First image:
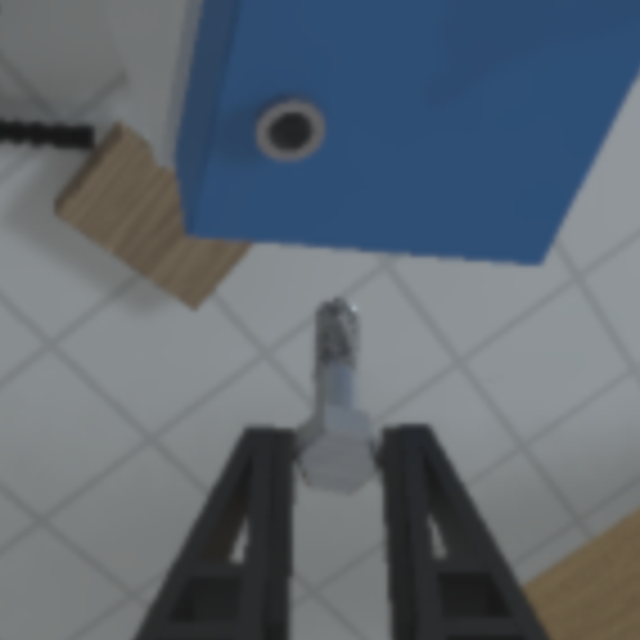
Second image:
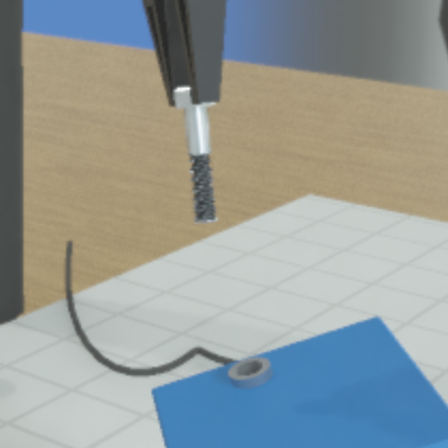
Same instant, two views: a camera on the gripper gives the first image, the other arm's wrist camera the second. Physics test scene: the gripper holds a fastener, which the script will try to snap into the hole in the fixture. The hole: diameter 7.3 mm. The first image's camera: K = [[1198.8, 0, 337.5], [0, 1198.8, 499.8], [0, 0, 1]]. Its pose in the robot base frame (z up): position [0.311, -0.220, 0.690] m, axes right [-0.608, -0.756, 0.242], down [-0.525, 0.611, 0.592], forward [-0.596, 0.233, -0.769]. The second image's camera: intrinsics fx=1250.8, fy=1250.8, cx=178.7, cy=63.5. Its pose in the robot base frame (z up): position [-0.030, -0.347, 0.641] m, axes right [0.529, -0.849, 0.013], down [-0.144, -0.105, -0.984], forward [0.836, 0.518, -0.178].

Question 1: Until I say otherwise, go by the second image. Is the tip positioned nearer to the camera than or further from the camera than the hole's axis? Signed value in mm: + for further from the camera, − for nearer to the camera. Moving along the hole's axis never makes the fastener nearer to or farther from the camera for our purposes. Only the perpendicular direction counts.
-0.1
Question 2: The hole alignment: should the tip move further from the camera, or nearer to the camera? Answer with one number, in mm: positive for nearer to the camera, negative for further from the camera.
-0.1
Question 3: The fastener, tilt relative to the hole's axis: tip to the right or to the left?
Left
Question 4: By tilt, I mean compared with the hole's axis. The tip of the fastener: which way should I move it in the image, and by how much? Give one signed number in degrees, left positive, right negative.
-10.4°
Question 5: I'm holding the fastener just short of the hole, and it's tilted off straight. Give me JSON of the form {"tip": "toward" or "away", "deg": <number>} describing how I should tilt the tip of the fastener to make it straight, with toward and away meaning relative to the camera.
{"tip": "away", "deg": 13.7}
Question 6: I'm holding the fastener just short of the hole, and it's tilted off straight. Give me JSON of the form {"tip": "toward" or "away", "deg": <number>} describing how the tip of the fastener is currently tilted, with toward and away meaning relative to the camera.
{"tip": "toward", "deg": 13.7}
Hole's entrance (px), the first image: (290, 132)
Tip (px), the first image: (336, 316)
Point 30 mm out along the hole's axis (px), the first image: (322, 261)
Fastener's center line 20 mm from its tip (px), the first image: (337, 399)
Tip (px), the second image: (206, 221)
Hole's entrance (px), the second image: (249, 368)
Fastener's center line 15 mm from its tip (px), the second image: (200, 160)
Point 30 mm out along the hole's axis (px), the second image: (218, 260)
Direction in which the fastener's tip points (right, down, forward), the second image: [0.10, 0.99, -0.03]
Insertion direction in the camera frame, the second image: [0.27, 0.94, 0.21]
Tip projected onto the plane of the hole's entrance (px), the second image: (248, 368)
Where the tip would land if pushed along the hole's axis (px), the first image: (290, 133)
